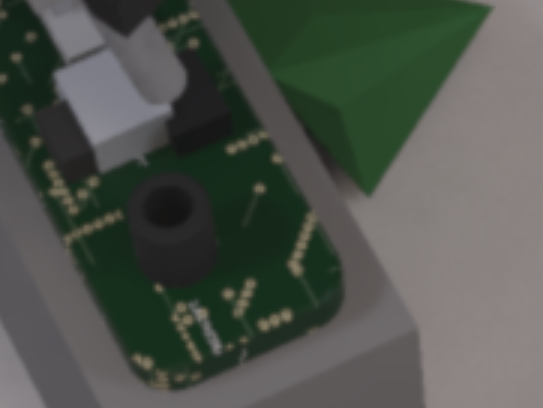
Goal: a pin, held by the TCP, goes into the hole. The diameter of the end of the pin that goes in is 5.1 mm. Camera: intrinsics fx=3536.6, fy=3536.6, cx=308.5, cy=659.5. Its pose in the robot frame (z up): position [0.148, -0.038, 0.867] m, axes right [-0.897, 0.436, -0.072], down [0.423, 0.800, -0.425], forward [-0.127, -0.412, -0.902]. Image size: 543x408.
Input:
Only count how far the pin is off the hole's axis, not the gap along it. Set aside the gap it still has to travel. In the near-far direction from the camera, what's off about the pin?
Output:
It's too near the camera.

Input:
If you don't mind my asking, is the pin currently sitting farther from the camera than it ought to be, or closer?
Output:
closer

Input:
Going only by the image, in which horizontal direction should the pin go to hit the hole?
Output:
Leftward

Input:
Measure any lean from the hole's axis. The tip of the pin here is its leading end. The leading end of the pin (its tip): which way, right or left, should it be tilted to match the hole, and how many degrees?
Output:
Left, 14°

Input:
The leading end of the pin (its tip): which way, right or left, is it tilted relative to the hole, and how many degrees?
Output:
Right, 14°

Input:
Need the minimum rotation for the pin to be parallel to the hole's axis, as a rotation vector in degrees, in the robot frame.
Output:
[-6, -13, 0]

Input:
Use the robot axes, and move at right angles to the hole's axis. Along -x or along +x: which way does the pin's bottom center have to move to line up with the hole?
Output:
+x

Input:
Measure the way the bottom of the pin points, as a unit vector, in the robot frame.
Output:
[-0.22, 0.11, -0.97]

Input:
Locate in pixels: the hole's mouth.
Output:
(167, 205)

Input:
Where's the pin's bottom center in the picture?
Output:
(163, 84)

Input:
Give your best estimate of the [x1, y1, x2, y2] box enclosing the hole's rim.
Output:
[143, 184, 192, 227]

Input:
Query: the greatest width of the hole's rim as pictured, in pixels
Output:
50

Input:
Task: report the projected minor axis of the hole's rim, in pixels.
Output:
42

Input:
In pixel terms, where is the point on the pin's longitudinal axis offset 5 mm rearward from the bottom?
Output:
(146, 57)

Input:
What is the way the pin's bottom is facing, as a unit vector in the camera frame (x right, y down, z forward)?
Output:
[0.31, 0.40, 0.86]

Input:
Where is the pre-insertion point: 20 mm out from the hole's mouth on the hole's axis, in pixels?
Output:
(146, 99)

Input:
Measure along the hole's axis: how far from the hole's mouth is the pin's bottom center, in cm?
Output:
2.4 cm

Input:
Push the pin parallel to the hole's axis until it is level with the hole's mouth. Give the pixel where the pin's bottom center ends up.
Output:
(188, 213)
